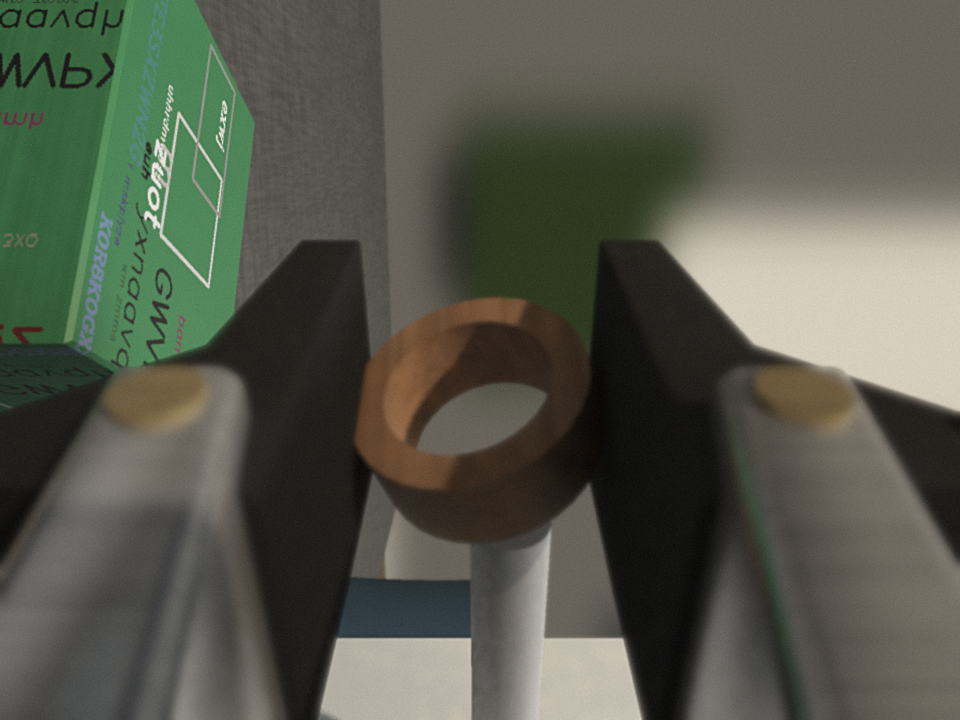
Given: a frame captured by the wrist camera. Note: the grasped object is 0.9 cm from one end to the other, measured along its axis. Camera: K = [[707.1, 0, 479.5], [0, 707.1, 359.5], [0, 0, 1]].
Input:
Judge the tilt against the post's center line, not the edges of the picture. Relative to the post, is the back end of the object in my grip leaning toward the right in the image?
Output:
No

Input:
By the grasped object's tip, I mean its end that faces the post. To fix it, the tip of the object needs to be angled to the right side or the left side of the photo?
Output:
It needs to be angled to the left side.

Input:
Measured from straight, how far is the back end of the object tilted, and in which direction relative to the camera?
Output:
17°, toward the camera

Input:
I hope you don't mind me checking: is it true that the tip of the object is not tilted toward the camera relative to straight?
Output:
Yes

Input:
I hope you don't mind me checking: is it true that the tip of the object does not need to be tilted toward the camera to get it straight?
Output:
No

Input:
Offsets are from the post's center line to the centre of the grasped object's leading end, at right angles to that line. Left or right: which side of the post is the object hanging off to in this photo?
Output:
left

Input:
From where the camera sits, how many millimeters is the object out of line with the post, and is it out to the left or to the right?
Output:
2.1 mm, to the left

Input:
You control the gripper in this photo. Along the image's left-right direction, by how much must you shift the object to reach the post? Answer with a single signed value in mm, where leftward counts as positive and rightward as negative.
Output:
-2.1 mm

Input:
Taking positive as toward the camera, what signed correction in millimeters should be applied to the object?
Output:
-3.4 mm

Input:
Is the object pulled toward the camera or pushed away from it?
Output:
pulled

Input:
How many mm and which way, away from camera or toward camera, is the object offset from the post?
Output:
3.4 mm toward the camera.
